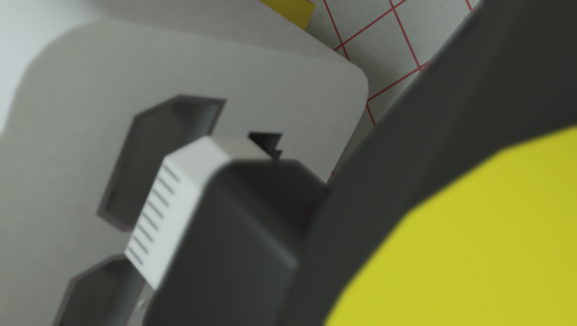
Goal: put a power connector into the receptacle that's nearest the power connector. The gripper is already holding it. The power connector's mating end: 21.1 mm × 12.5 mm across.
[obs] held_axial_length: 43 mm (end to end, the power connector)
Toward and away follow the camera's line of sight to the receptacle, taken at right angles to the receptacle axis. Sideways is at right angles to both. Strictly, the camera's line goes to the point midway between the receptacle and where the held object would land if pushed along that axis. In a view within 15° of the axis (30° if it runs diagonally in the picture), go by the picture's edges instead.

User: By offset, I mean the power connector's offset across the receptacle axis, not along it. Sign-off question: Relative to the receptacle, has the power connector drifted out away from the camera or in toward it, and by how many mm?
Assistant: In toward the camera, 3.4 mm
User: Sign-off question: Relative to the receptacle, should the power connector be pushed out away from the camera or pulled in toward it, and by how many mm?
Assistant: Out away from the camera, 3.4 mm
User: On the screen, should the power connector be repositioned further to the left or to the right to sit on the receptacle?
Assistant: It should be repositioned further to the right.
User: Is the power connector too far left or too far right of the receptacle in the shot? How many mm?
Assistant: Left, 1.2 mm
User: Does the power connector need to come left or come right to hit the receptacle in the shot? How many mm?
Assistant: Right, 1.2 mm
